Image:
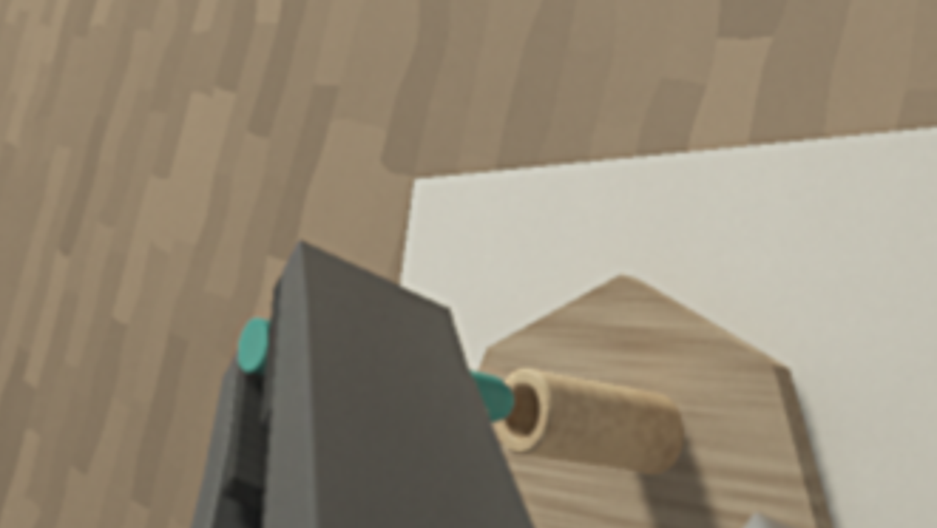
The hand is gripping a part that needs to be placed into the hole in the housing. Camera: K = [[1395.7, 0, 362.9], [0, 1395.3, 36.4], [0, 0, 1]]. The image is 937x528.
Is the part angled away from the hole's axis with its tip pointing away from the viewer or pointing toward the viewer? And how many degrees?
away, 0.3 degrees

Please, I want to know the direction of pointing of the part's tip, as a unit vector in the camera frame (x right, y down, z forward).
[0.80, 0.31, 0.52]

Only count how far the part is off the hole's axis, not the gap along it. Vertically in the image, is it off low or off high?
High

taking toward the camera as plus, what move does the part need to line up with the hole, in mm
-3 mm

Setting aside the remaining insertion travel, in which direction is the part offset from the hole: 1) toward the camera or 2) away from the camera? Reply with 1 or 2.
1

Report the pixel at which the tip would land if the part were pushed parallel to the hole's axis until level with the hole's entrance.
[536, 408]

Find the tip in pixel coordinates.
[507, 403]

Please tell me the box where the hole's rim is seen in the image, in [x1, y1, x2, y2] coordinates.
[502, 383, 539, 439]

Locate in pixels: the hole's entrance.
[520, 411]

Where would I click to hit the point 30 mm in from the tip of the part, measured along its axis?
[307, 356]

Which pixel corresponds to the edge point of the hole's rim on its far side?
[503, 408]

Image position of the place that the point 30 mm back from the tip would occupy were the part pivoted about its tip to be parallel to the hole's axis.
[304, 368]
